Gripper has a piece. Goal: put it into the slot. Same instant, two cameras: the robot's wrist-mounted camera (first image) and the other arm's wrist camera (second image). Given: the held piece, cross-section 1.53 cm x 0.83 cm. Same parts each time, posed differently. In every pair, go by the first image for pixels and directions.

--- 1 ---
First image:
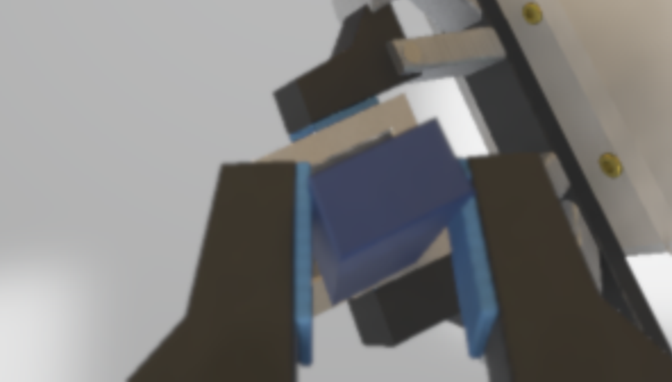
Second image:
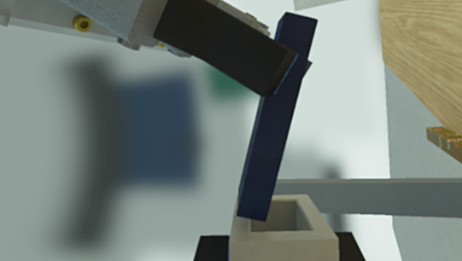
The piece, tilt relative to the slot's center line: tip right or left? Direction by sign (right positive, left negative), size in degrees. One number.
-5
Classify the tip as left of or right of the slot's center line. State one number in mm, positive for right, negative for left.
2.5
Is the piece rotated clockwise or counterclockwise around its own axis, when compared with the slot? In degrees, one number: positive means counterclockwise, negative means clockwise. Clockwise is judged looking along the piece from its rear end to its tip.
1
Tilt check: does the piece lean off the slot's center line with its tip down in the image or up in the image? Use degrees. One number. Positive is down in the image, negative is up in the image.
17
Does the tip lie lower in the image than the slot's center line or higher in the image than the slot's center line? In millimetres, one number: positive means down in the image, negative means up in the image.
7.4
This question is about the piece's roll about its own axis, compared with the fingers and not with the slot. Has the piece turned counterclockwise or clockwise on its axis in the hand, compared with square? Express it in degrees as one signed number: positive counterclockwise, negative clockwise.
22
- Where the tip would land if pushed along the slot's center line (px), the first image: (365, 253)
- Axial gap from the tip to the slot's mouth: 2.5 mm

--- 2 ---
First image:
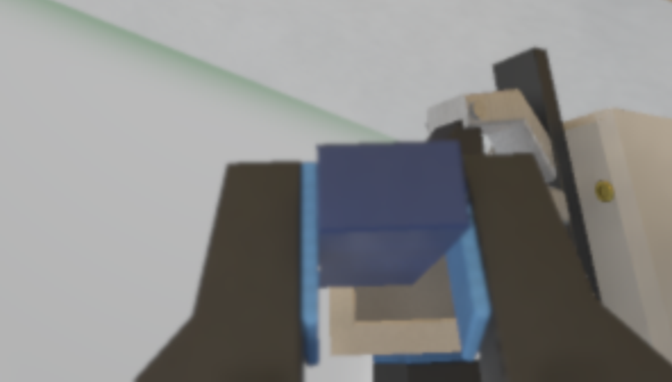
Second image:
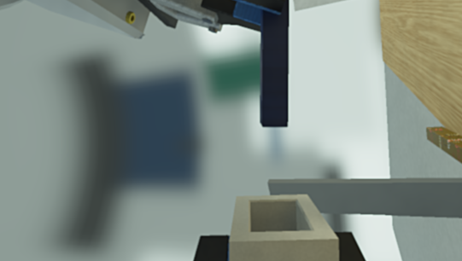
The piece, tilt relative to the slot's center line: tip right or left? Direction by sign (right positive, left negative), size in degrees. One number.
-3
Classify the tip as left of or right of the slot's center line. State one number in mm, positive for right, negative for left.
-9.5
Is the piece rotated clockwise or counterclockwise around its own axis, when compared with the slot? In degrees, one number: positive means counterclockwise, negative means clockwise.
0
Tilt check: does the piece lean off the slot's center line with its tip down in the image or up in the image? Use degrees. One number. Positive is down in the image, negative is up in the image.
2
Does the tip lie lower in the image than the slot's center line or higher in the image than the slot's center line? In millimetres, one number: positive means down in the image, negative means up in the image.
0.0
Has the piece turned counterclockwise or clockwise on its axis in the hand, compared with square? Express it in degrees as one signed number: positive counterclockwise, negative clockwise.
0
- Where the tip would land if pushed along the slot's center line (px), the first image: (363, 270)
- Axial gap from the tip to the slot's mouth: 25.9 mm
